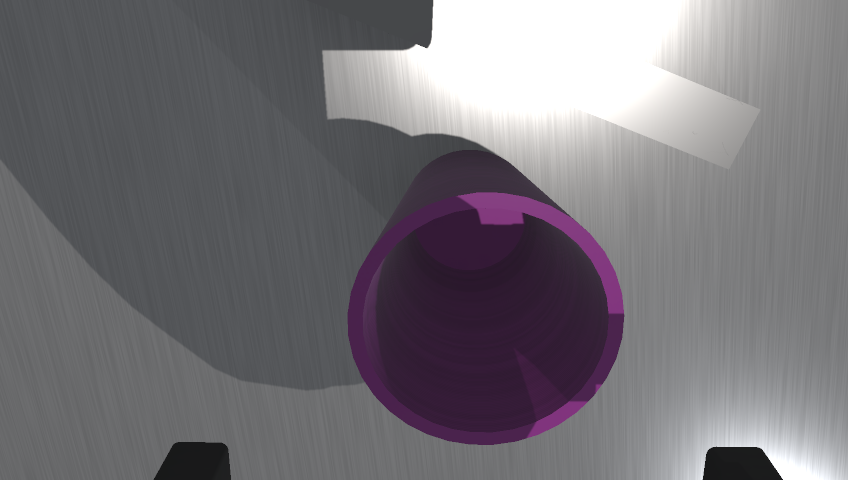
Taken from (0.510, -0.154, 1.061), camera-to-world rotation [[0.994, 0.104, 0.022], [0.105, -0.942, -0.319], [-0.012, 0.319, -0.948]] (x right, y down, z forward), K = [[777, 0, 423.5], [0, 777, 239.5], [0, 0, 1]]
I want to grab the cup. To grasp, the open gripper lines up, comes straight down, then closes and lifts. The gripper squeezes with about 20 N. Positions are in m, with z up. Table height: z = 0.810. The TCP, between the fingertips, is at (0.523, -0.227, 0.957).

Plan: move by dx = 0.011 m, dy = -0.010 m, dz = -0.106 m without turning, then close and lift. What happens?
It's held firmly, and lifts cleanly.
